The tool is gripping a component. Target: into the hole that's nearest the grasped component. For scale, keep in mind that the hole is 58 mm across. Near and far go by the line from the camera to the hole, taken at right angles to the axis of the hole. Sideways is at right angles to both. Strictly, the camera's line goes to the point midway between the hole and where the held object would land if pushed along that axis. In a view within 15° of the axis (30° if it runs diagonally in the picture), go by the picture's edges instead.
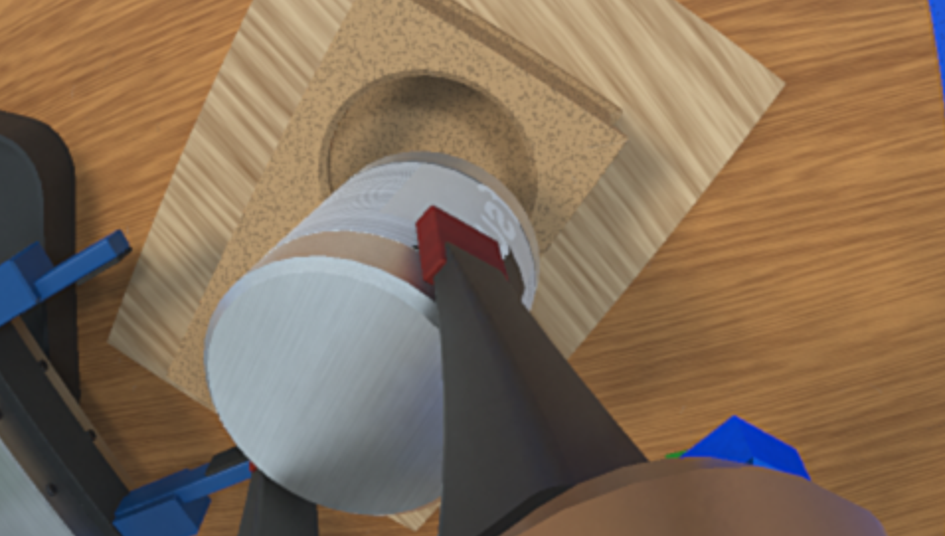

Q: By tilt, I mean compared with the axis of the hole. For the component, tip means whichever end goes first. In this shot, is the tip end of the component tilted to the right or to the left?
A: It's tilted to the right.

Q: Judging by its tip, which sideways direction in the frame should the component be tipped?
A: Left

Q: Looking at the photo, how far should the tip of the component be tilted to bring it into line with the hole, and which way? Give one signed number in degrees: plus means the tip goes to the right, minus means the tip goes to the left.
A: -3.5°

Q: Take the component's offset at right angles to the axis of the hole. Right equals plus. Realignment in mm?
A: -10.6 mm

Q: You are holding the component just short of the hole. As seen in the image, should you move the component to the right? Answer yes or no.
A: No

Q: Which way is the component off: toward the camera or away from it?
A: Away from the camera, 9.3 mm.

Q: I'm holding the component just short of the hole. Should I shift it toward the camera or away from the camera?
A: I should shift it toward the camera.
